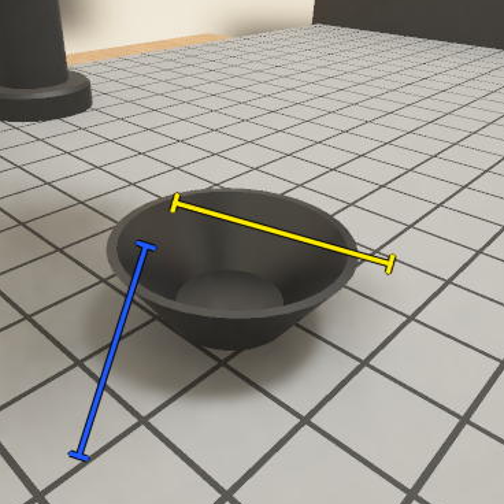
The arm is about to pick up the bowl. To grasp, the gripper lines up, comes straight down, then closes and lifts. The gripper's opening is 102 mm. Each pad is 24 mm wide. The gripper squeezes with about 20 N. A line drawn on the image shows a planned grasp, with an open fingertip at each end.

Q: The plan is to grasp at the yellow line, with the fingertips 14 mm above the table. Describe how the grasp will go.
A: It slips out as the fingers close.
